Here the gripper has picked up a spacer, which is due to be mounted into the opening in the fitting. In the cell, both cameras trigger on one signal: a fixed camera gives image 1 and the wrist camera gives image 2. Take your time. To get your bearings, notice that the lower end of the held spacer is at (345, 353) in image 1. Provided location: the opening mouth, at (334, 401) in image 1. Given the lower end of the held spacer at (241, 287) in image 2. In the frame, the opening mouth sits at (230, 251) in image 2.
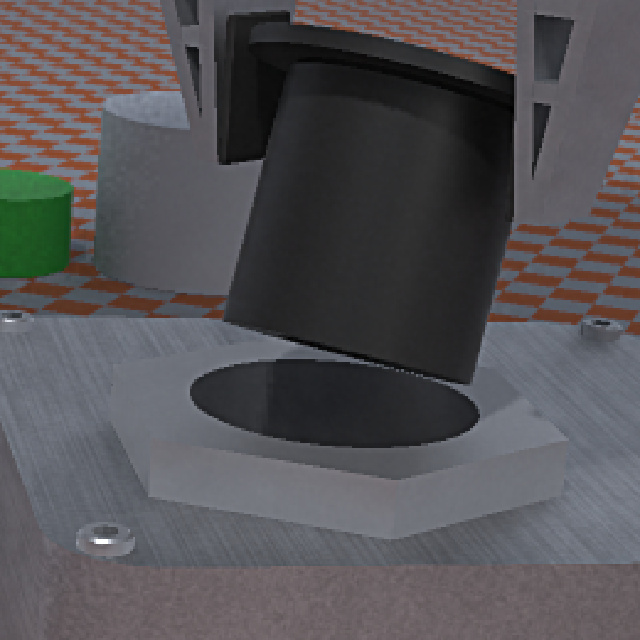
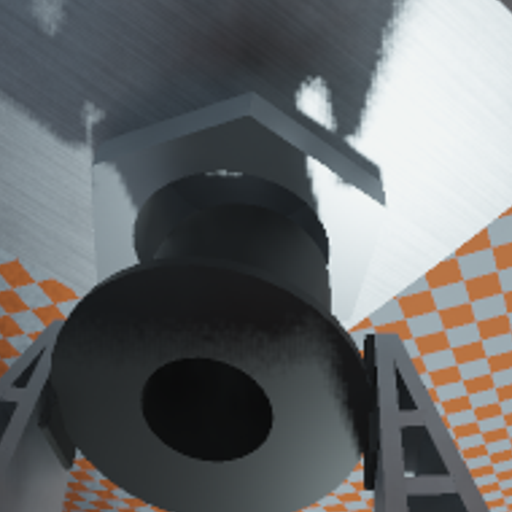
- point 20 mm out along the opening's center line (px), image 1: (350, 218)
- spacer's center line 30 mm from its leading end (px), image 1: (417, 77)
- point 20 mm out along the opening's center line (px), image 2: (216, 353)
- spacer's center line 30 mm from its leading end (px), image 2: (206, 410)
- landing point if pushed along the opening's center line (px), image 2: (244, 258)
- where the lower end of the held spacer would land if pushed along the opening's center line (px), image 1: (341, 408)

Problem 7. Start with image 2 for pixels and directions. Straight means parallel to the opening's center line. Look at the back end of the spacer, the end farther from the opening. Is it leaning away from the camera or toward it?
Toward it

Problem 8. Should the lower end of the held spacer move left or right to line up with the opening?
left

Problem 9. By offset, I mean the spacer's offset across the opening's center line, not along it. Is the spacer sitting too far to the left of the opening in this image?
No

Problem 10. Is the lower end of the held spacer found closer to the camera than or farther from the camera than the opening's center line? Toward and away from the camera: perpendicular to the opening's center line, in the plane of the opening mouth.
farther

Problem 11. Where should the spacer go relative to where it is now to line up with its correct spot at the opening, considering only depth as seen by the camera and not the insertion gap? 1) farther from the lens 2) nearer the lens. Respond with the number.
2

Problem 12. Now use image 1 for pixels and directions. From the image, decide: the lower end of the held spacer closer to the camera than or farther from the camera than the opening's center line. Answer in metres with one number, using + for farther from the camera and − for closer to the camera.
-0.0025

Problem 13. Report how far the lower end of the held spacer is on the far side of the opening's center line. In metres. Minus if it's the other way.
-0.0025
